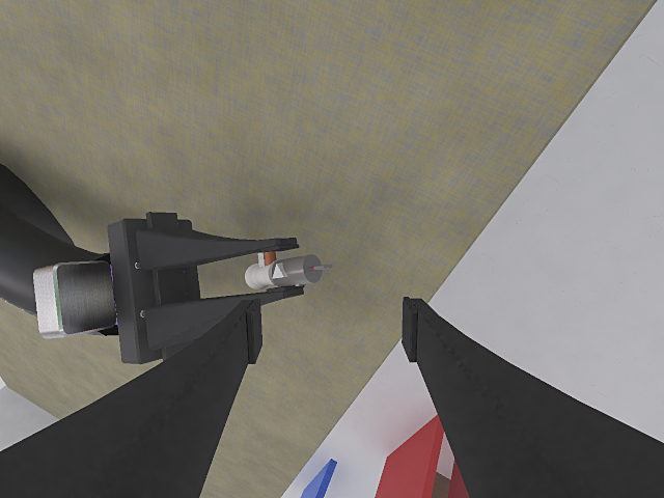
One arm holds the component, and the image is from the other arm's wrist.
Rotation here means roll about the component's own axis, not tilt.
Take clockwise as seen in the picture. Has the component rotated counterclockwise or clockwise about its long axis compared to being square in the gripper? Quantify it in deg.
clockwise, 1.4 deg
